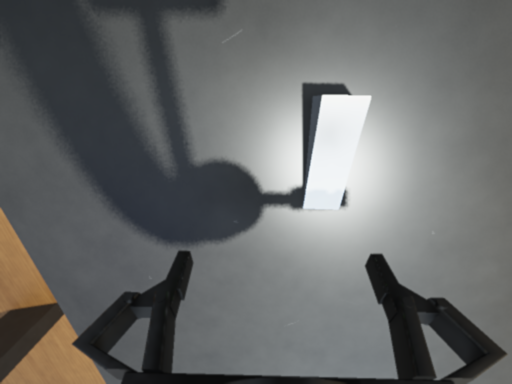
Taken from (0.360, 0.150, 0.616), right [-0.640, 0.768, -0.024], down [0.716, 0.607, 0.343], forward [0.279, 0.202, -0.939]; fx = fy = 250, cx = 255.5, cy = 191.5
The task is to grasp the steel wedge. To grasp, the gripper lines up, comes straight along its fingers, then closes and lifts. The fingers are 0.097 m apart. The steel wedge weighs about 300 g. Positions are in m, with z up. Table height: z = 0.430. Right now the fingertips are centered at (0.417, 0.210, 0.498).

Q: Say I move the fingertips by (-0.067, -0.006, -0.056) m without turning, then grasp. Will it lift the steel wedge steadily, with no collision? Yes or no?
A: Yes

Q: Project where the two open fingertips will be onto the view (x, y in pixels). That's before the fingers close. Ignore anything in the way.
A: (261, 142) and (404, 143)
